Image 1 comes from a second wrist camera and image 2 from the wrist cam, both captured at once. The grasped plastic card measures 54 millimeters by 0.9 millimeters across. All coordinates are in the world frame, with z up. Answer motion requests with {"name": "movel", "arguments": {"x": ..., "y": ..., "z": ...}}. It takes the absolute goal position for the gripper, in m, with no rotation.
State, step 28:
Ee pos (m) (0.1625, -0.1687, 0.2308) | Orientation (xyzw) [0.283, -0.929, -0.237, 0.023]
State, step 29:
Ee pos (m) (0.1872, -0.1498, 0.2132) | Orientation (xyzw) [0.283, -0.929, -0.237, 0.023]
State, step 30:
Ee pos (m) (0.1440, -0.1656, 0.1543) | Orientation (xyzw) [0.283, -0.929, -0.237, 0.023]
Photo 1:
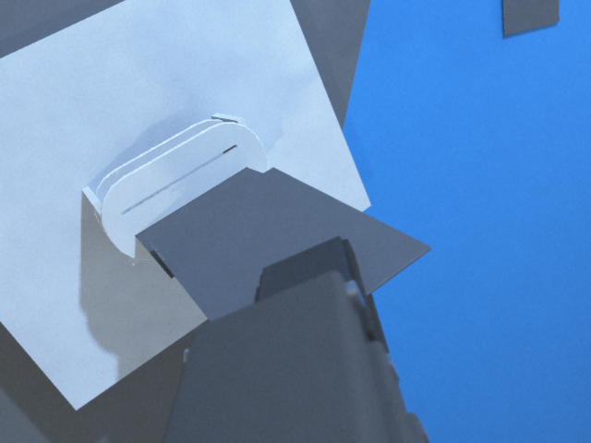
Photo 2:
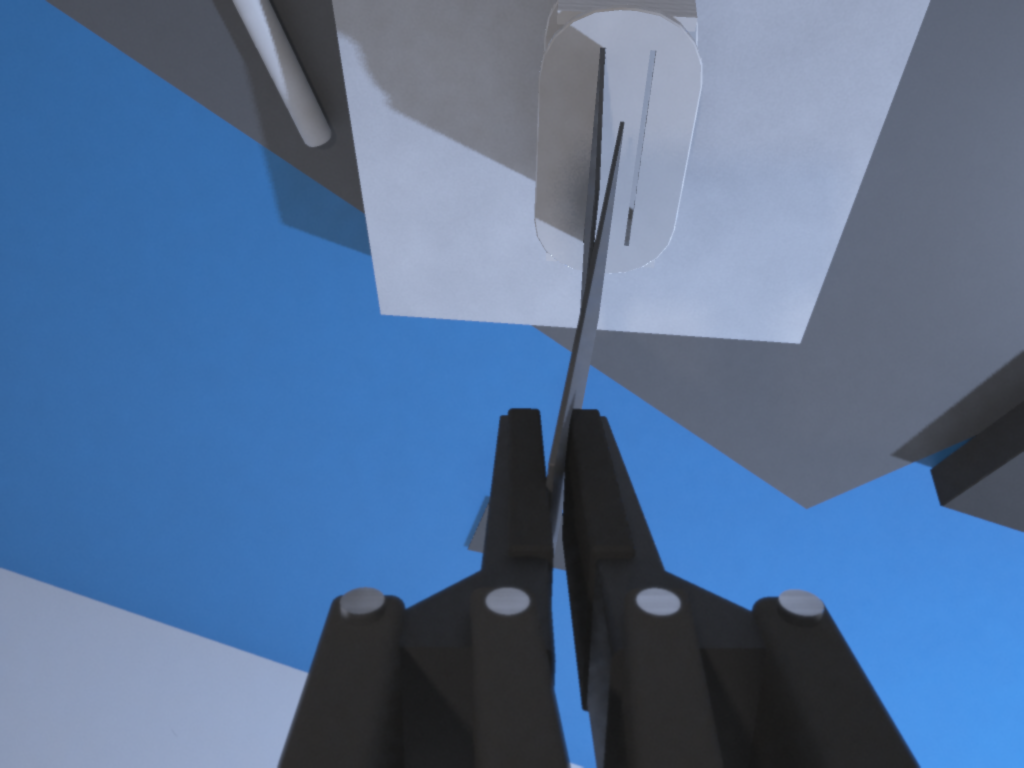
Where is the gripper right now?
(0.1440, -0.1656, 0.1543)
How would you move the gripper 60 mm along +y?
{"name": "movel", "arguments": {"x": 0.1440, "y": -0.1056, "z": 0.1543}}
